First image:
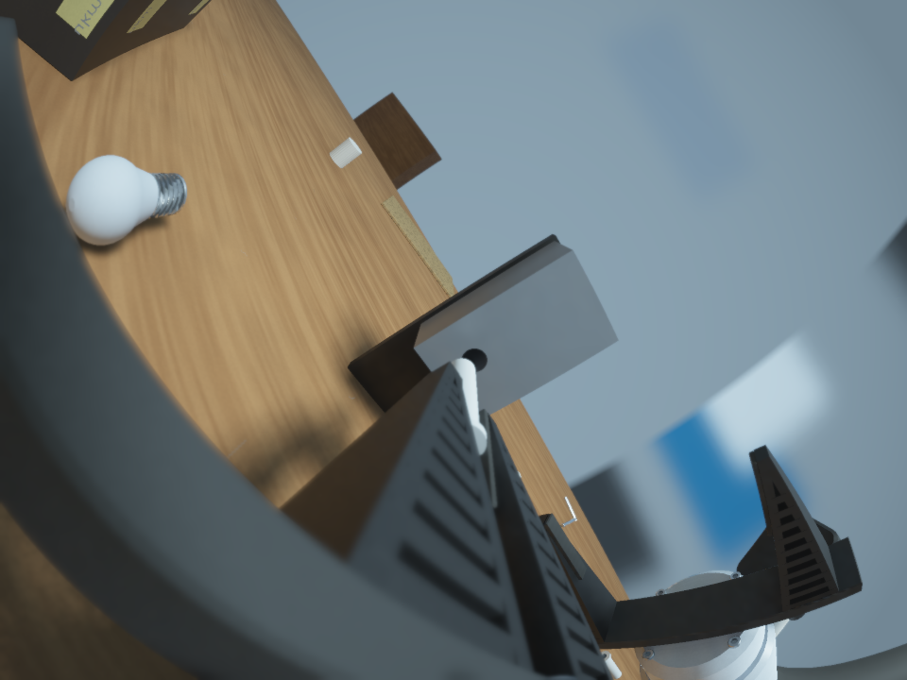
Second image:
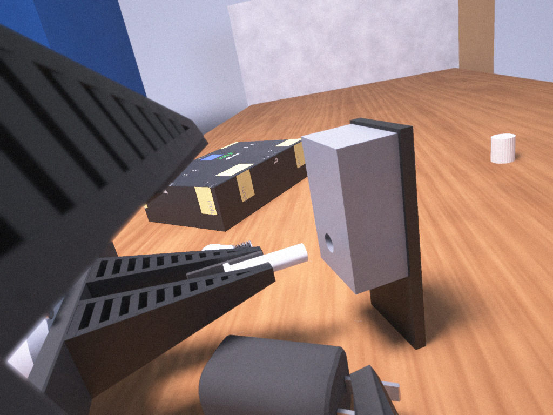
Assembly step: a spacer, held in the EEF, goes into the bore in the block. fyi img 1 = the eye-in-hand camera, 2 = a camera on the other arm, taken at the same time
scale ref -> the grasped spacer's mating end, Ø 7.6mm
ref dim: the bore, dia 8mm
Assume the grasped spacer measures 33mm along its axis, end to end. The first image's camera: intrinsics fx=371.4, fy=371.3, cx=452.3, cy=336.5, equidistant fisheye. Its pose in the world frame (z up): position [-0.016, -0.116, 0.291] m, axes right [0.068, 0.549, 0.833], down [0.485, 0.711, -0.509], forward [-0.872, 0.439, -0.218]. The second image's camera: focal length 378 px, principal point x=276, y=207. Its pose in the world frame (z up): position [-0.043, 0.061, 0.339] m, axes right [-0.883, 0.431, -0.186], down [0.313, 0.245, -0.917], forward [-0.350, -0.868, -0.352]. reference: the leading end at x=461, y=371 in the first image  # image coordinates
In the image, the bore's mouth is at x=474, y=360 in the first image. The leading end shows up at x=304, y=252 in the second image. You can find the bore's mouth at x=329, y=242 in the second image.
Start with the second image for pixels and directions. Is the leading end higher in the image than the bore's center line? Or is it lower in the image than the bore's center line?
Lower
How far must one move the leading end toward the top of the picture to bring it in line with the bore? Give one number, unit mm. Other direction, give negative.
1
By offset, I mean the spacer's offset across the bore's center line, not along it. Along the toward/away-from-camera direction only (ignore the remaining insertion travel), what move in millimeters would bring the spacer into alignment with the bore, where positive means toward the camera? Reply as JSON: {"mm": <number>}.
{"mm": 4}
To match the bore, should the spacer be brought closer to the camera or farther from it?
Closer
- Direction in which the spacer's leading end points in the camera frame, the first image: [0.02, -0.36, 0.93]
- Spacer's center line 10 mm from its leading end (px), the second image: x=281, y=259
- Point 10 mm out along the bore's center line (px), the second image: x=306, y=250
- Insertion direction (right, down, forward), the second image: [0.94, -0.27, 0.20]
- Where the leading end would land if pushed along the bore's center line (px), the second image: x=326, y=245
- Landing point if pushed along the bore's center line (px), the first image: x=461, y=356
